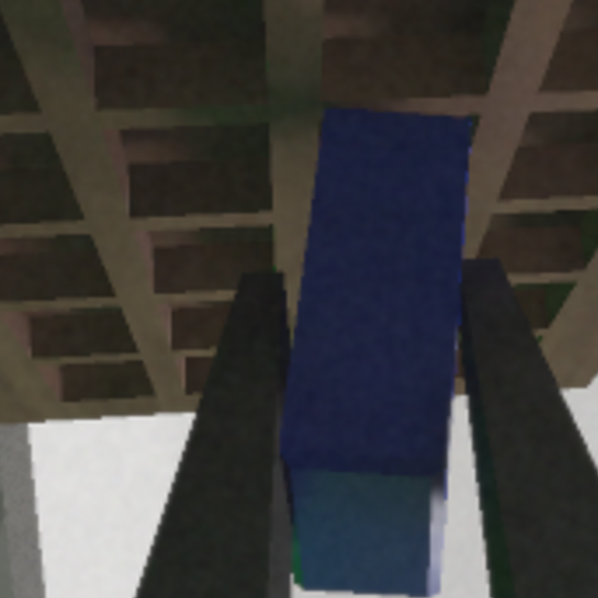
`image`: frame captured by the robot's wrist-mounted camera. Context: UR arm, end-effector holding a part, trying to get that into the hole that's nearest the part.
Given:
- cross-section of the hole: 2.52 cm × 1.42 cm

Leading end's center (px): x=398, y=189
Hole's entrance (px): x=392, y=165
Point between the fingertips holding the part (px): x=373, y=302
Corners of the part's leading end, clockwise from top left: x=337, y=107, x=460, y=115, x=453, y=261, x=344, y=254
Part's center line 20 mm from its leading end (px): x=379, y=377
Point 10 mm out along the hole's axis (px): x=400, y=266
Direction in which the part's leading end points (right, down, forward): [0.05, -0.83, 0.56]
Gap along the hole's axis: 0.45 cm
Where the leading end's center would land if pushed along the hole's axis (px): x=395, y=142
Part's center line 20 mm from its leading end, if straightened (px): x=415, y=406
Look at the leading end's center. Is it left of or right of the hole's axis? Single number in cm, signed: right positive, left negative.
0.04
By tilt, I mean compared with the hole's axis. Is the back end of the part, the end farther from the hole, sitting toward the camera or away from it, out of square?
Toward the camera
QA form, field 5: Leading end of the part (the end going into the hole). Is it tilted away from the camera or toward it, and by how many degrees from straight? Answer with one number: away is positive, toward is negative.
20°
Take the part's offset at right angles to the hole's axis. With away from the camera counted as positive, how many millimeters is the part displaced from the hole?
-6.3 mm
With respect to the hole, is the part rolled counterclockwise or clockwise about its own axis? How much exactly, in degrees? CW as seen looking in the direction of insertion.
3° counterclockwise
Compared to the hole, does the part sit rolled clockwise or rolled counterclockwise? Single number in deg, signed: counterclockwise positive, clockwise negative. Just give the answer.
3
